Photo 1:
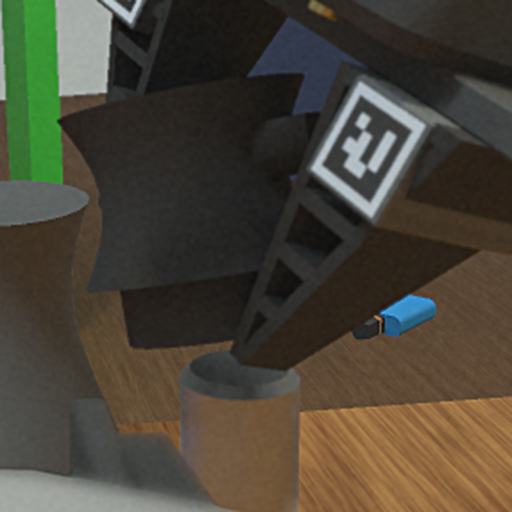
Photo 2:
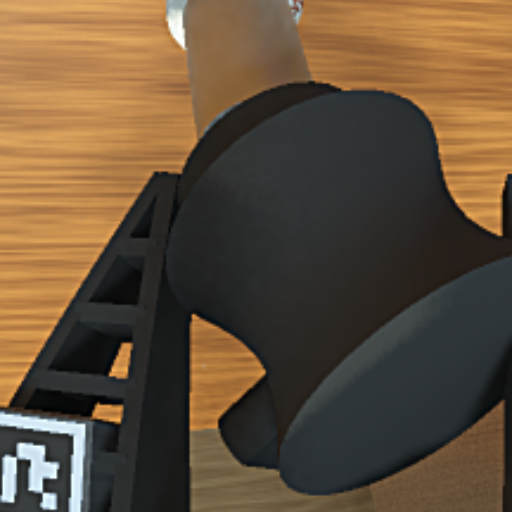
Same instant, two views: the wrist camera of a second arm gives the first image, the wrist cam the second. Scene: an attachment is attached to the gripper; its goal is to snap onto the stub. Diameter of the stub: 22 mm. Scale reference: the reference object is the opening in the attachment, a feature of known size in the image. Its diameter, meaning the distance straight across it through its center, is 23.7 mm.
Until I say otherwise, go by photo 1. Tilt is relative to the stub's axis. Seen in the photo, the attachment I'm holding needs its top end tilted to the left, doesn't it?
No
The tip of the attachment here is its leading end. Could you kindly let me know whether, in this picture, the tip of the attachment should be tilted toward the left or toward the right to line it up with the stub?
The tip should be tilted toward the left.
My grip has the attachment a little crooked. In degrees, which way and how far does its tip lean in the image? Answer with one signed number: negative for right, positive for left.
-9.4°
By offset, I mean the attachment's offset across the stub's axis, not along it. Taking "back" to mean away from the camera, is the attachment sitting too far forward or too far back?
too far forward
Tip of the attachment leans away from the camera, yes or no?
No
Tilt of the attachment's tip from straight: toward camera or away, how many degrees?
Toward, 14.7°
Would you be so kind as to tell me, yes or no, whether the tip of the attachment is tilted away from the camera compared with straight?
No
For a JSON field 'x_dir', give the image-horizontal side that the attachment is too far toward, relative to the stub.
left
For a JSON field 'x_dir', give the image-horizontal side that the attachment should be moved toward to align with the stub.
right
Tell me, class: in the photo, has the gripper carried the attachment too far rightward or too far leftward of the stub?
It has carried it too far leftward.
